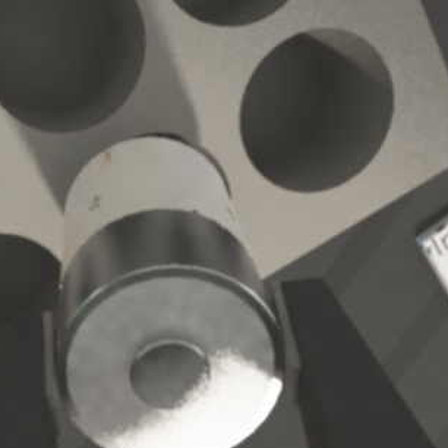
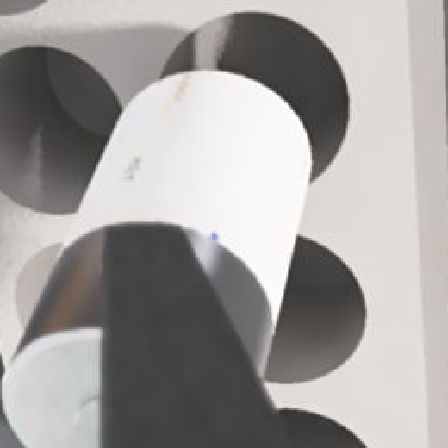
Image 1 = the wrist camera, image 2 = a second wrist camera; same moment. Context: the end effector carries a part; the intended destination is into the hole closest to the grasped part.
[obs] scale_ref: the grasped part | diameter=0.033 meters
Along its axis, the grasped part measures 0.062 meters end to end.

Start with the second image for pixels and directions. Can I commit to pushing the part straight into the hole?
Not yet. Swing the part's back end 6° left and 11° up in the image, pivoting on its tip. Shift the part 3 mm right and 4 mm up in the image. Then push it straight in.
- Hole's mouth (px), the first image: x=155, y=212
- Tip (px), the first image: x=146, y=218
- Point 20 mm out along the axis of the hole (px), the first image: x=178, y=234
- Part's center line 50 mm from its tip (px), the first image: x=164, y=336
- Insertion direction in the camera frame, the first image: [-0.11, -0.37, 0.92]
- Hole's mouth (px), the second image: x=249, y=111
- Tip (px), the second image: x=208, y=159
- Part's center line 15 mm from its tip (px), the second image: x=190, y=213
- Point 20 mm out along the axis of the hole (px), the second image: x=218, y=155
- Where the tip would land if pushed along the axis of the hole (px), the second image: x=228, y=131
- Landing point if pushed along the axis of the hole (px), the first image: x=133, y=205

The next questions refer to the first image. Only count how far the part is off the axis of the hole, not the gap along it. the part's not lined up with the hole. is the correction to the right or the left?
to the right

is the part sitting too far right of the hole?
no
